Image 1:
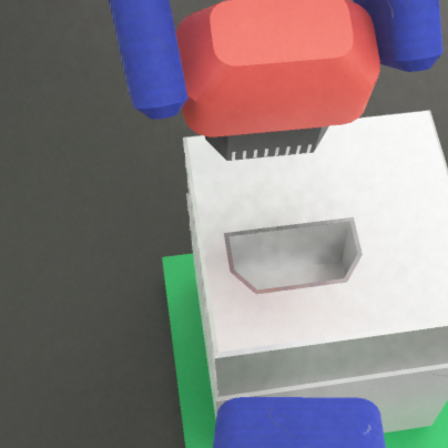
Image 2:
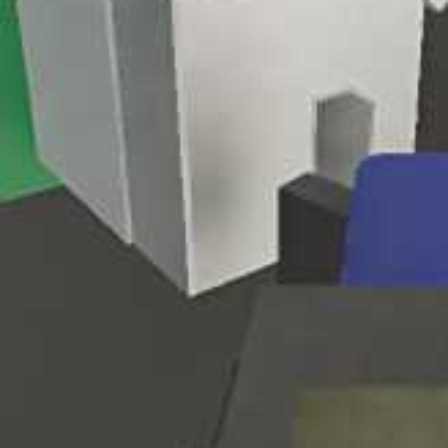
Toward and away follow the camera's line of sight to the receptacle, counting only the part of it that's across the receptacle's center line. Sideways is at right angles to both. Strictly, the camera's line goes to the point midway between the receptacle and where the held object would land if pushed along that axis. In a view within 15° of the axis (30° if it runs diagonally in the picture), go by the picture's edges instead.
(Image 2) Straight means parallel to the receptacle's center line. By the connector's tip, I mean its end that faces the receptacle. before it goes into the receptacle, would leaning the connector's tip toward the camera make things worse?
yes

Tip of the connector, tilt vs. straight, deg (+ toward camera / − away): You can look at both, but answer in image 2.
10°

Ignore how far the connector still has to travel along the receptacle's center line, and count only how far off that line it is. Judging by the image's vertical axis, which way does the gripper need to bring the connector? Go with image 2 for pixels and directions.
Up

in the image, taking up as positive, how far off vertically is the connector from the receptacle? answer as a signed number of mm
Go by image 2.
-14.0 mm

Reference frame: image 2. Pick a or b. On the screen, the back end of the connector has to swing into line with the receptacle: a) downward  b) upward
a

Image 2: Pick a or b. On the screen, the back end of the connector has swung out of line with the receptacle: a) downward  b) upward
b

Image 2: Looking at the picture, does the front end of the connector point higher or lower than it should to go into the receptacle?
lower

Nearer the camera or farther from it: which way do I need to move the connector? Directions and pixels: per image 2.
Farther from it.

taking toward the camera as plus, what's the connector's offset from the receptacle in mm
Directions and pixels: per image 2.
+11.0 mm
